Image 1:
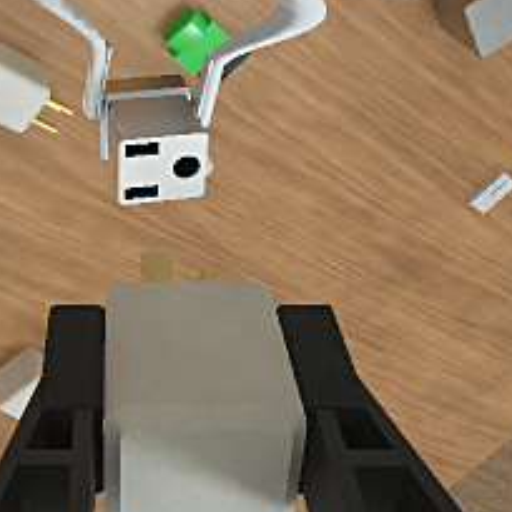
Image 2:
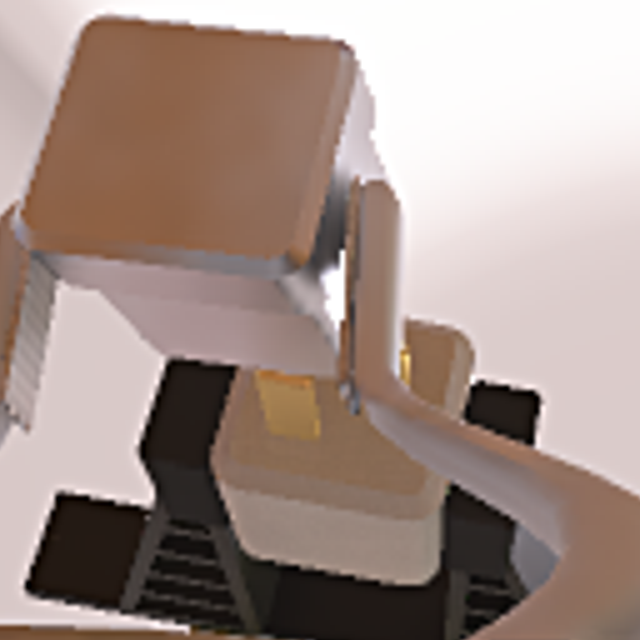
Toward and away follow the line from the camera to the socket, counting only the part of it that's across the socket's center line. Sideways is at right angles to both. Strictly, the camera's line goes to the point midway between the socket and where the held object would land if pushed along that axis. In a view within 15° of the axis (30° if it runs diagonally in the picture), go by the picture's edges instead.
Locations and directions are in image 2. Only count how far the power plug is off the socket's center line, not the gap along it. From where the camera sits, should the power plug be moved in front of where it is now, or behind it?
in front
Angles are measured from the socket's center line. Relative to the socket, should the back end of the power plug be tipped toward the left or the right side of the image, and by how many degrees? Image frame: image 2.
Toward the right side, 11 degrees
